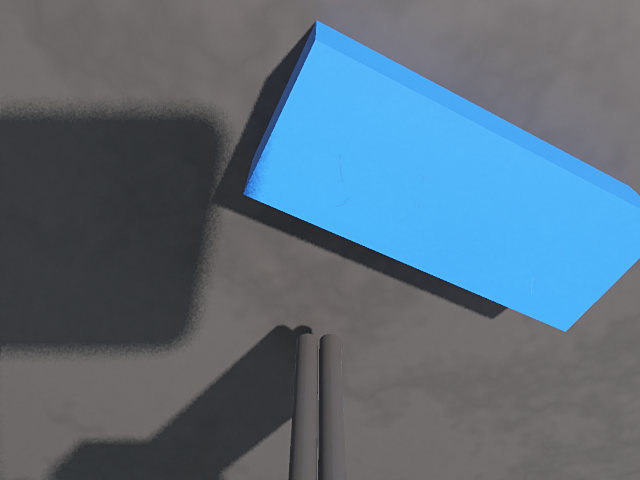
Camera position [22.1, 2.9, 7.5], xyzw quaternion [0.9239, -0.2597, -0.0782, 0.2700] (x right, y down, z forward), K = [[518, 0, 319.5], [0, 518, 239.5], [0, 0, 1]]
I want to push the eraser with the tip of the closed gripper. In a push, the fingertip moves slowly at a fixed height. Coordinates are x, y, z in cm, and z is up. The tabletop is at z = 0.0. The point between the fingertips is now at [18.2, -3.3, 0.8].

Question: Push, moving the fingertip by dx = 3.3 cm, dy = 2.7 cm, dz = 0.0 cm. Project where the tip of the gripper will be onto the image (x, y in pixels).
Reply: [414, 182]

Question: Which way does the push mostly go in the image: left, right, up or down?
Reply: up

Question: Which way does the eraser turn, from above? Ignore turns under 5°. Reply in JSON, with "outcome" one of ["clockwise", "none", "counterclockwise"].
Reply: {"outcome": "clockwise"}
